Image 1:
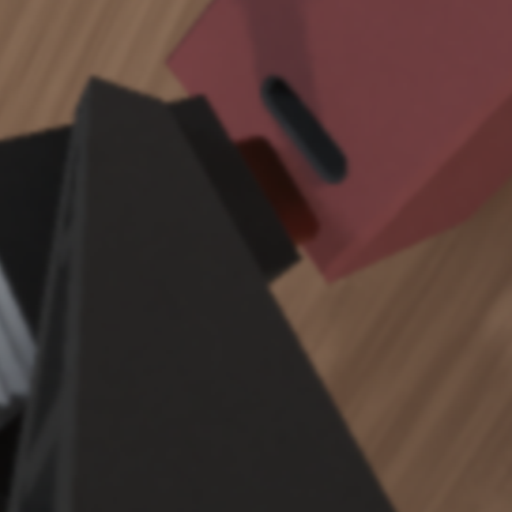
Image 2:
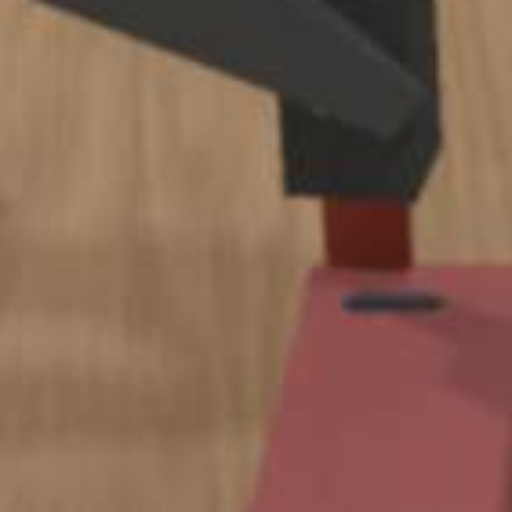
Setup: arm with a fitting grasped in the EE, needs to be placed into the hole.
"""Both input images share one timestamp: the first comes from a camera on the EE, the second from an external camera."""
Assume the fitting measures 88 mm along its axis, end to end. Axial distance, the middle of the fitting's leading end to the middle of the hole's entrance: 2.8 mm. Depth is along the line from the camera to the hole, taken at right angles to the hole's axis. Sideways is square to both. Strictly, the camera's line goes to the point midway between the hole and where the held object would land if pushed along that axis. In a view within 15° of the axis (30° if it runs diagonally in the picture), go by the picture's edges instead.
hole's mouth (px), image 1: (303, 128)
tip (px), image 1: (285, 185)
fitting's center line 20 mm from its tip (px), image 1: (162, 227)
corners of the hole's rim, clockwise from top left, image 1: (276, 74), (348, 165), (331, 184), (260, 93)
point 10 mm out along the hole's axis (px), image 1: (247, 144)
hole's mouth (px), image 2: (392, 302)
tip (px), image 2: (369, 265)
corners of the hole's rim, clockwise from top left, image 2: (348, 296), (440, 295), (438, 308), (345, 309)
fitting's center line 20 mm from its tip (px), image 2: (361, 127)
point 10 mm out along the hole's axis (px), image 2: (389, 234)
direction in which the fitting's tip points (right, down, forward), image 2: [-0.01, 0.92, 0.39]
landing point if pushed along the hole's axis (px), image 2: (370, 284)
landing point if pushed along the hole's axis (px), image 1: (300, 180)
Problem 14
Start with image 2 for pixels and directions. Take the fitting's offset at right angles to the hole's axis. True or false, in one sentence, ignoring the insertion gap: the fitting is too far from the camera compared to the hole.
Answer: True, it is too far from the camera.
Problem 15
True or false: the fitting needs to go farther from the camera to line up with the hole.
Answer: False
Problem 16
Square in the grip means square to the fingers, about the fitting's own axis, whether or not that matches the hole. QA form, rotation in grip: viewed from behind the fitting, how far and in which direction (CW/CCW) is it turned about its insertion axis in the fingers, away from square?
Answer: 20° CW
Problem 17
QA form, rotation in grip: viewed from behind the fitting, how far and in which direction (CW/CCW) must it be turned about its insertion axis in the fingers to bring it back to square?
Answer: 20° CCW
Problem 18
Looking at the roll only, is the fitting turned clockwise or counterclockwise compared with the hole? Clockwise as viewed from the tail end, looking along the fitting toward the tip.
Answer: clockwise
